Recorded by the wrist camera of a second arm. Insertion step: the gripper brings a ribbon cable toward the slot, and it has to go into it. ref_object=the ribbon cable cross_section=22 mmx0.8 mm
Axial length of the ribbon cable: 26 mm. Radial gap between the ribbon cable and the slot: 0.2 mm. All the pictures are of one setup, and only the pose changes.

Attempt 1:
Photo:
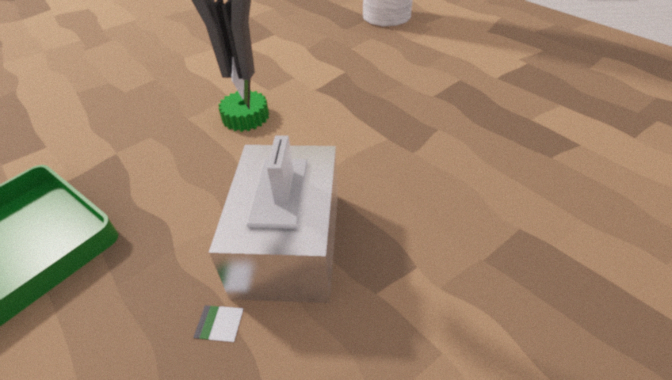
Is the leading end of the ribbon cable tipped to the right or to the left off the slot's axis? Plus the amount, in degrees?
right, 11°

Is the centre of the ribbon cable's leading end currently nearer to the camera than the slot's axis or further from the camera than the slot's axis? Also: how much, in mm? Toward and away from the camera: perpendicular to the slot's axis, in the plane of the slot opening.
further, 21 mm

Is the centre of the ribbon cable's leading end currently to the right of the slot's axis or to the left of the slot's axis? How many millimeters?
left, 10 mm
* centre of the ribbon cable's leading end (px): (249, 93)
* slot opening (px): (278, 151)
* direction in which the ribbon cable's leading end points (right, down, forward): [0.14, 0.41, 0.90]

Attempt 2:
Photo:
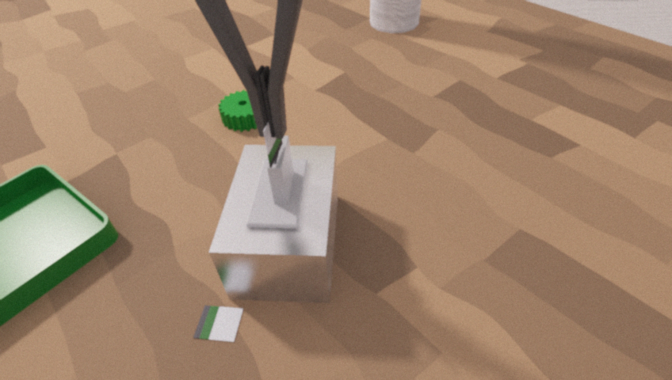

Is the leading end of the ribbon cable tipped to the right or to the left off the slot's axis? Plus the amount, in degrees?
0°

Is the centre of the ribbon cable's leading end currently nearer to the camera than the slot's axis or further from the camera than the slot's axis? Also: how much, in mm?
nearer, 6 mm

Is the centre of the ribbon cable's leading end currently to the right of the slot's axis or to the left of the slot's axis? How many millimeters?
left, 1 mm
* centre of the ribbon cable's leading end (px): (276, 155)
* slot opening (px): (278, 151)
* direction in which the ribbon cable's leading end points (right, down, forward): [0.03, 0.71, 0.70]

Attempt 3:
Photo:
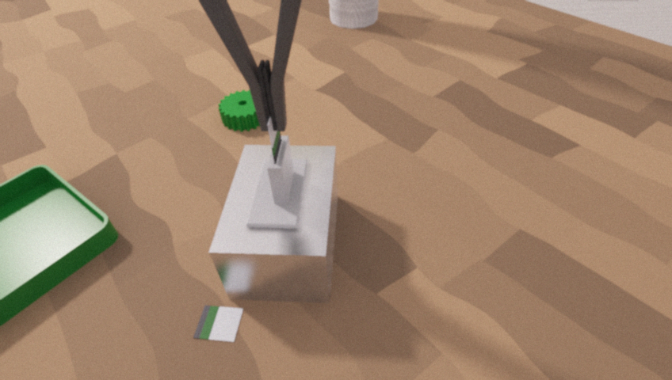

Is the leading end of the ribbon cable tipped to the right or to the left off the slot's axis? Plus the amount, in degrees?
0°

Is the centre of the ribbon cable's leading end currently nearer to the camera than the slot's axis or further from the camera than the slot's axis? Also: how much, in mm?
0 mm

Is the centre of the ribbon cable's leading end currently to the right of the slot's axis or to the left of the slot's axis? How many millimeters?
0 mm
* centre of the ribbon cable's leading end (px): (277, 148)
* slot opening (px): (278, 151)
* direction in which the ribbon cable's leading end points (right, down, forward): [0.03, 0.71, 0.70]

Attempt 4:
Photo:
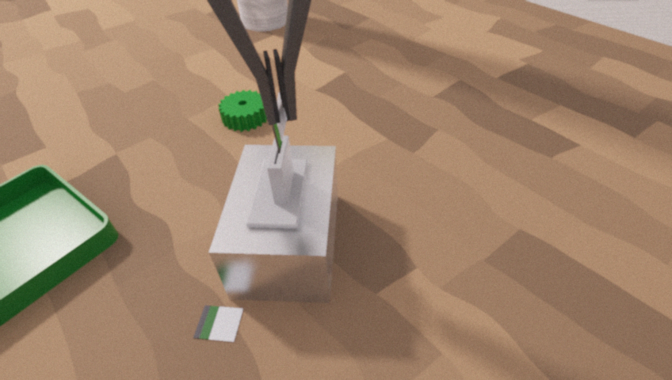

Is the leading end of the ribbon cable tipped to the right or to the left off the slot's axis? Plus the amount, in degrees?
left, 15°

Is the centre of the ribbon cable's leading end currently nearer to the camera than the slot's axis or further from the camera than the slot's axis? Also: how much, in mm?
0 mm

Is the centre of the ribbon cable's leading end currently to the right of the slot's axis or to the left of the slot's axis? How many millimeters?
0 mm
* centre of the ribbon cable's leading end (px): (276, 140)
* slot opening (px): (278, 151)
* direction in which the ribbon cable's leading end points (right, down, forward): [-0.24, 0.66, 0.71]

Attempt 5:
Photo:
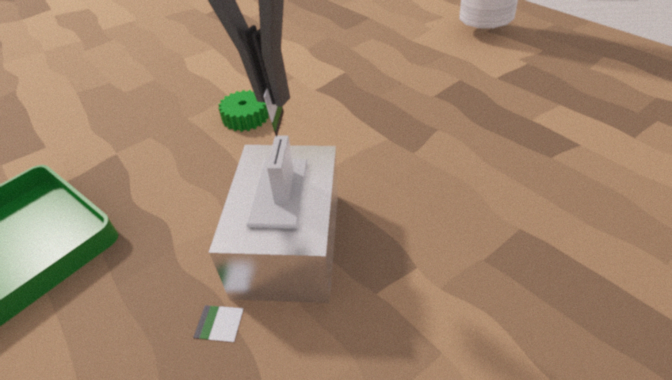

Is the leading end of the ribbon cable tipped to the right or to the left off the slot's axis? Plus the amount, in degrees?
right, 6°

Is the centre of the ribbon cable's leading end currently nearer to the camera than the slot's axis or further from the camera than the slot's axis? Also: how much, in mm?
nearer, 1 mm

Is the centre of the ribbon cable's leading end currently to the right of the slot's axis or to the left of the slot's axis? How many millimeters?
right, 4 mm
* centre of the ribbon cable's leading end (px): (280, 124)
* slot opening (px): (278, 151)
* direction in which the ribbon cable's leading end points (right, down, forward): [0.13, 0.69, 0.71]

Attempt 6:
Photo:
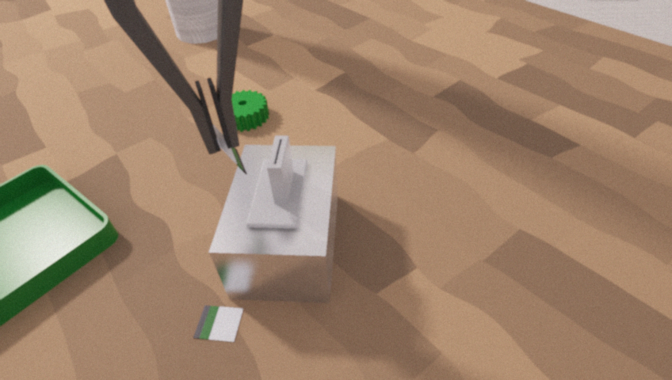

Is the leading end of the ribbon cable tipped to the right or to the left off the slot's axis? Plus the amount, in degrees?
right, 21°

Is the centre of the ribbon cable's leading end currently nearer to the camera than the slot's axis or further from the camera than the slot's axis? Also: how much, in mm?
nearer, 4 mm

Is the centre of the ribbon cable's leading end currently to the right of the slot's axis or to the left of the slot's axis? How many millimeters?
left, 22 mm
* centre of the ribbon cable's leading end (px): (241, 162)
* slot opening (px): (278, 151)
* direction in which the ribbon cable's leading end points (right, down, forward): [0.35, 0.53, 0.77]

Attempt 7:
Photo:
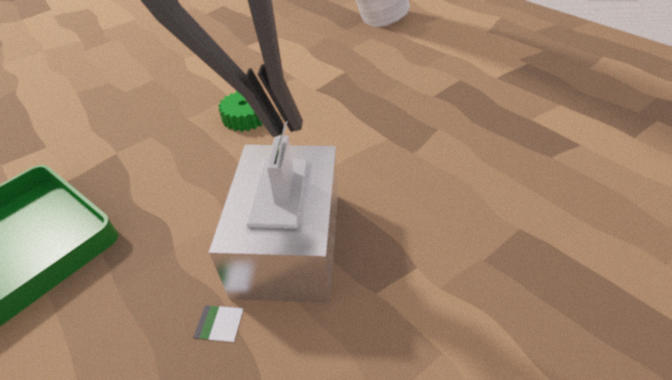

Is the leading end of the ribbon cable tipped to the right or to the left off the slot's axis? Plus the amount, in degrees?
left, 19°

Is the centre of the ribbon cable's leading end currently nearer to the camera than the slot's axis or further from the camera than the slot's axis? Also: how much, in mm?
nearer, 2 mm
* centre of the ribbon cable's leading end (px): (277, 151)
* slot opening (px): (278, 151)
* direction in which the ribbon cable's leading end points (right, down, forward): [-0.31, 0.68, 0.67]

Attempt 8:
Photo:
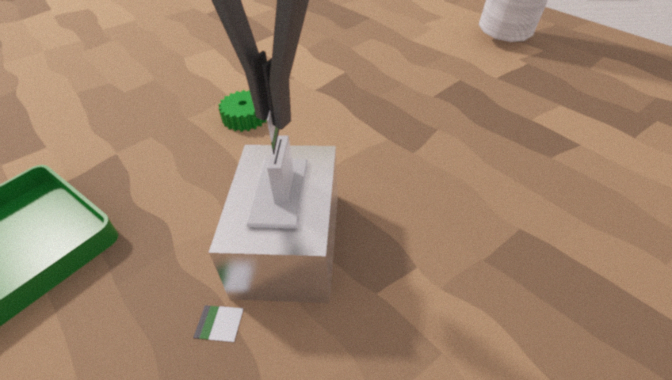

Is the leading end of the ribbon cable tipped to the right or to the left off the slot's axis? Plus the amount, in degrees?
0°

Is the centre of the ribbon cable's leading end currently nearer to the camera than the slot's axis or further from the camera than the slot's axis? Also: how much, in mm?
nearer, 3 mm

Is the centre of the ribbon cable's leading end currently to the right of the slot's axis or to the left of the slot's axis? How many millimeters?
0 mm
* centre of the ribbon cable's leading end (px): (276, 140)
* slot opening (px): (278, 151)
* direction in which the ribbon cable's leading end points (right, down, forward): [0.00, 0.62, 0.79]
